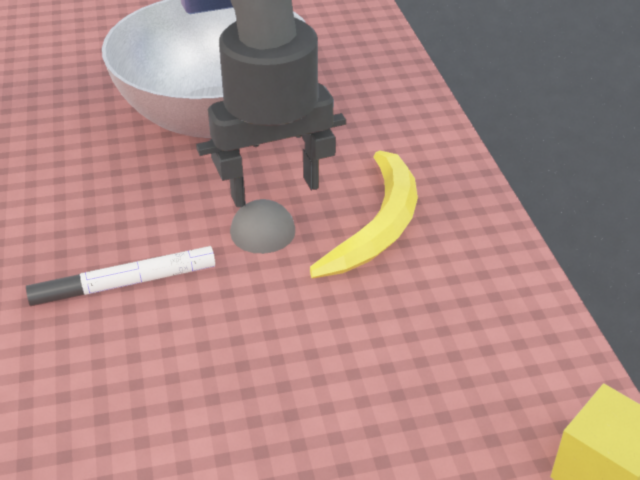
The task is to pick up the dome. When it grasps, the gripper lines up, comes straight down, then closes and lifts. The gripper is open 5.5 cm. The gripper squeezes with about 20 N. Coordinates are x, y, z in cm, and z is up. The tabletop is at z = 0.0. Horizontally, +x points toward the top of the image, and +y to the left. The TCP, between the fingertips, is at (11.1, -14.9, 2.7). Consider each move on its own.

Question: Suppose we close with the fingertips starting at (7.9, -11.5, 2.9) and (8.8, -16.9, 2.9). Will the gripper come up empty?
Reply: Yes

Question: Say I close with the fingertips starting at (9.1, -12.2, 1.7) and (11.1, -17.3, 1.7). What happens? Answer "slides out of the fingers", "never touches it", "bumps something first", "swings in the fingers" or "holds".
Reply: bumps something first

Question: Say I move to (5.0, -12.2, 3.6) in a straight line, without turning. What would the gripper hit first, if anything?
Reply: Nothing

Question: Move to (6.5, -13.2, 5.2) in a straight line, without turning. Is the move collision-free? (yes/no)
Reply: yes

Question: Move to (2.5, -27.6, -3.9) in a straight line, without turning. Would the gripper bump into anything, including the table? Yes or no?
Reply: Yes

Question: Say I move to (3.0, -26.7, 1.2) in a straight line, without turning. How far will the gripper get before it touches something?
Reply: About 0.9 cm

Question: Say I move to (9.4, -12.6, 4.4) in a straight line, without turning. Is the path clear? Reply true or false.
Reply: true
